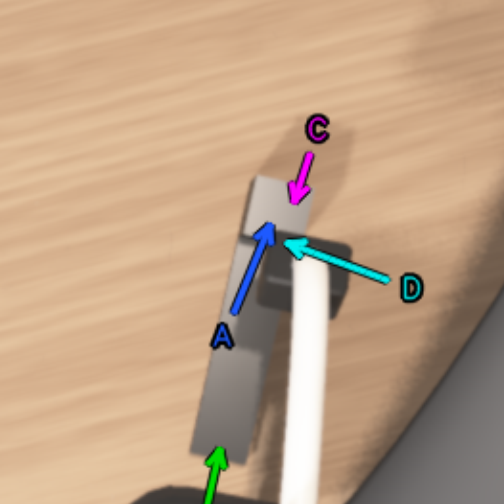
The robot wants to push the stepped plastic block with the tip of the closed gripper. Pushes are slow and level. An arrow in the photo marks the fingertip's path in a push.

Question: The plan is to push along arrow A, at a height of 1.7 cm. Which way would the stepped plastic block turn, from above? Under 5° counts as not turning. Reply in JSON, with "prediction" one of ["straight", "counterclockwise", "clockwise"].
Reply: {"prediction": "straight"}
